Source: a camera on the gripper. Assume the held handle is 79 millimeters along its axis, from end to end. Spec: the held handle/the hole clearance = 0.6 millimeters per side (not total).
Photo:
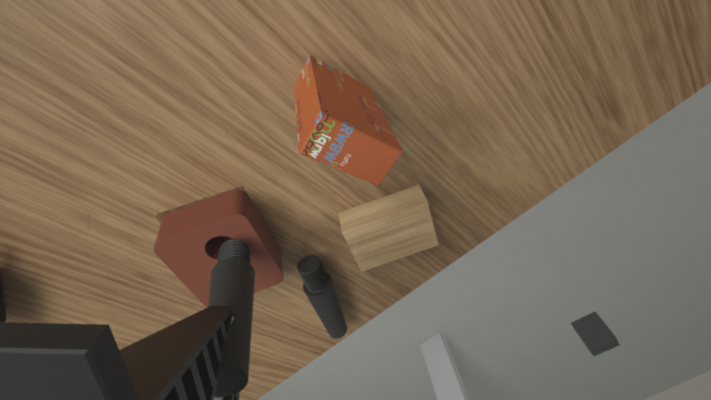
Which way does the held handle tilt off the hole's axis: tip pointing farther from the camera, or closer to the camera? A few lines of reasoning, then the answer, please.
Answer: Tip at (235, 250)
50 mm back along its center line: (229, 319)
If it were straight, that would be at (232, 332)
The difference has a component of 11.9 px closer to the camera
At about 1.52 px/mm, that's 11.9 / 1.52 = 7.8 mm
Its back end leans asin(7.8 / 50) = 9° that way, so its tip points farther from the camera
Final answer: Farther

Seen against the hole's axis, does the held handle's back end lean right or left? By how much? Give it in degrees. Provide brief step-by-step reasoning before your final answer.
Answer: Tip at (235, 250)
50 mm back along its center line: (229, 319)
If it were straight, that would be at (232, 332)
The difference has a component of 3.0 px left
At about 2.55 px/mm, that's 3.0 / 2.55 = 1.2 mm
Its back end leans asin(1.2 / 50) = 1° that way, so its tip points right
Final answer: Left, 1°

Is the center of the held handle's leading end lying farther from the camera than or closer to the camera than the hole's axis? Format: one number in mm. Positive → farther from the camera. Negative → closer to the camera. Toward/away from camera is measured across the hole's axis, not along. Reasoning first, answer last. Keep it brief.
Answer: Tip at (235, 250), hole at (222, 248)
Gap along the axis ≈ 4.4 mm
Pushed straight in, it lands at (235, 245)
Its miss has a component of 3.3 px closer to the camera
Scale that way ≈ 1.39 px/mm
Offset = 3.3 / 1.39 = 2.4 mm
Final answer: -2.4

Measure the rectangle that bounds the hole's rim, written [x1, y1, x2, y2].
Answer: [204, 236, 238, 259]

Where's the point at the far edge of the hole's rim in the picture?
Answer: (221, 259)

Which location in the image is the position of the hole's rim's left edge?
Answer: (204, 248)

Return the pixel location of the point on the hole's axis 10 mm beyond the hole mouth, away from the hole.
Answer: (221, 261)

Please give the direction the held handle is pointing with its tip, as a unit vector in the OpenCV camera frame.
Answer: [-0.24, -0.45, 0.86]

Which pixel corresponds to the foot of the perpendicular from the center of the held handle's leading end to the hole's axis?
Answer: (221, 253)
